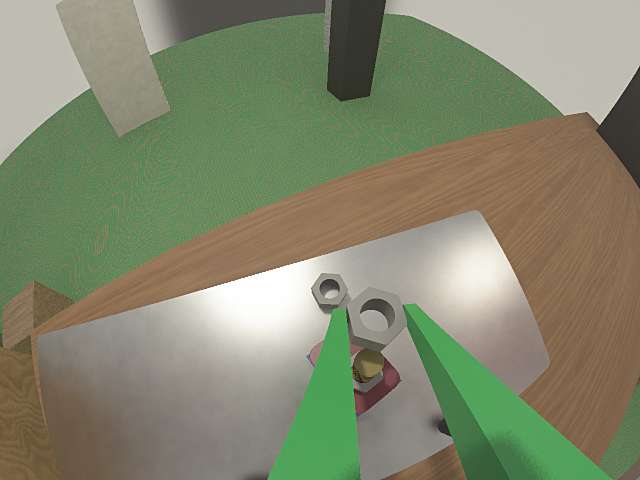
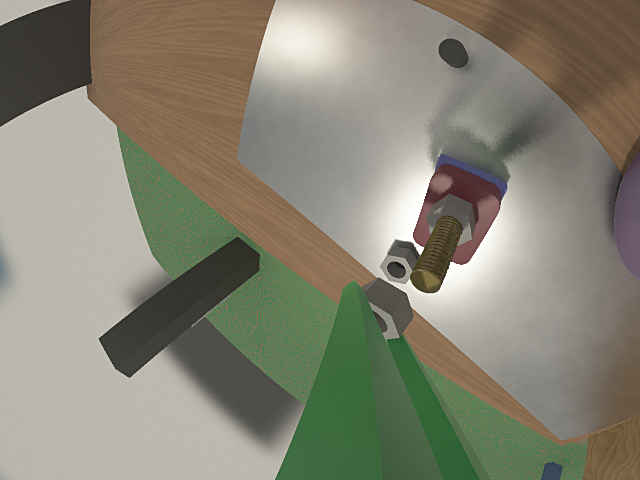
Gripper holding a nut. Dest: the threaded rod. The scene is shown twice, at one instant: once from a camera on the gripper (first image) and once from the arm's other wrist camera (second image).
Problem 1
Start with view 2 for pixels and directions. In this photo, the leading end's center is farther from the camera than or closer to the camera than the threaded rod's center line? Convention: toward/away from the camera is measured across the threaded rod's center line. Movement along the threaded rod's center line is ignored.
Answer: Farther
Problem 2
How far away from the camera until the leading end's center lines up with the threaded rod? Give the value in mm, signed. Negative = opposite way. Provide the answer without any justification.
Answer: -13.3
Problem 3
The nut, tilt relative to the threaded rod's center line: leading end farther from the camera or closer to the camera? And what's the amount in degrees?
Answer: Farther, 1°
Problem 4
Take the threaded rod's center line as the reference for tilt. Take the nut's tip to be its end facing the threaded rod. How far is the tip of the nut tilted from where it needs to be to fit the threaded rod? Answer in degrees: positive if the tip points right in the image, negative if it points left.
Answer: +5°
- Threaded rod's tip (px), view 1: [369, 361]
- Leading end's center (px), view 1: [372, 324]
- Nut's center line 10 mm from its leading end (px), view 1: [376, 317]
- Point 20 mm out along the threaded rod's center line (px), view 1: [374, 354]
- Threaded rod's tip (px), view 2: [424, 282]
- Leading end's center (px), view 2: [388, 300]
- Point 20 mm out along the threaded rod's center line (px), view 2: [407, 316]
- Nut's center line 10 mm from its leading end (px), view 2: [377, 314]
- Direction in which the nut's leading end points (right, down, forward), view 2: [0.65, -0.57, 0.50]
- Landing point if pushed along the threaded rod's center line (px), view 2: [396, 286]
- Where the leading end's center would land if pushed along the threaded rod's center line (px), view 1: [370, 329]
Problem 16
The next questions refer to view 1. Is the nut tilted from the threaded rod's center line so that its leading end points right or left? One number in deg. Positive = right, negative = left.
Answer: -5
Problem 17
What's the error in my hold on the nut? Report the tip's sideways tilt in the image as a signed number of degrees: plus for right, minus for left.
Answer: -5°
